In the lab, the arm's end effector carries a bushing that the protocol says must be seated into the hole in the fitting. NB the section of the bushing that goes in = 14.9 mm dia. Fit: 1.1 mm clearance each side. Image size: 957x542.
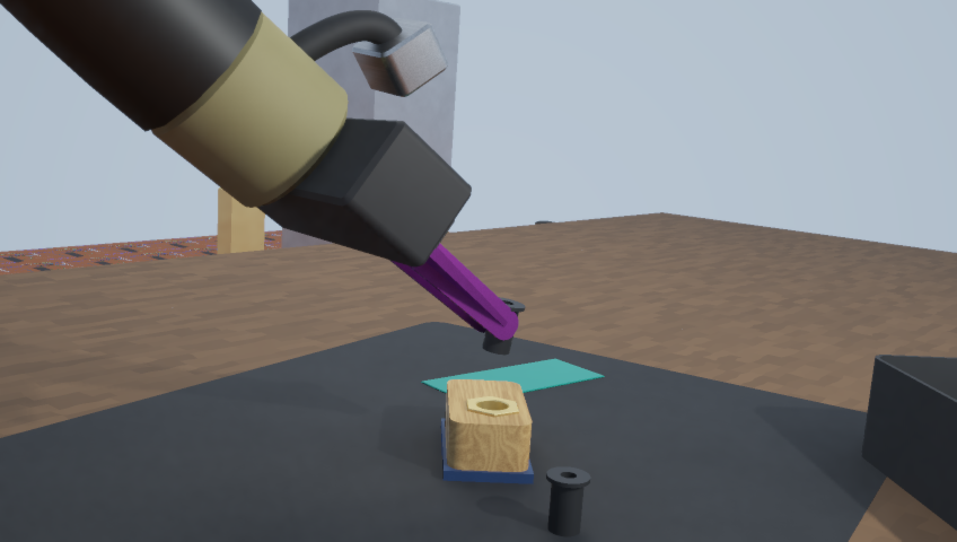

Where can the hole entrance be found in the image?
(492, 404)
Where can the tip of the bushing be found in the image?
(495, 350)
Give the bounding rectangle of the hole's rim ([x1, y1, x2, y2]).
[476, 399, 508, 410]
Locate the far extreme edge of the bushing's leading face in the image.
(496, 346)
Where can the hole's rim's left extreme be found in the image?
(476, 403)
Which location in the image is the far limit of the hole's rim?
(492, 399)
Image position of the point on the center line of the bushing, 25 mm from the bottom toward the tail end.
(506, 305)
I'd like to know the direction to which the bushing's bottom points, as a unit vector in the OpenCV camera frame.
[-0.22, 0.96, 0.18]
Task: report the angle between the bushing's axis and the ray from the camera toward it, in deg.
75 degrees
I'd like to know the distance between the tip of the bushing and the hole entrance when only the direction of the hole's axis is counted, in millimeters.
30.4 mm
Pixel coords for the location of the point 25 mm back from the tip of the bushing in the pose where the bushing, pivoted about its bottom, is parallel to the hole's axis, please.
(498, 303)
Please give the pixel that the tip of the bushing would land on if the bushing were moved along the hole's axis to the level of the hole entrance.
(491, 404)
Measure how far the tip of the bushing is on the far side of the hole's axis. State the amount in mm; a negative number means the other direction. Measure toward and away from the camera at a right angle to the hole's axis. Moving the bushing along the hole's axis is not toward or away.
-0.3
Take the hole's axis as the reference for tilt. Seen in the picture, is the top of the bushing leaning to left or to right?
right
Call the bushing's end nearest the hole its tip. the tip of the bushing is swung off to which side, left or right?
left
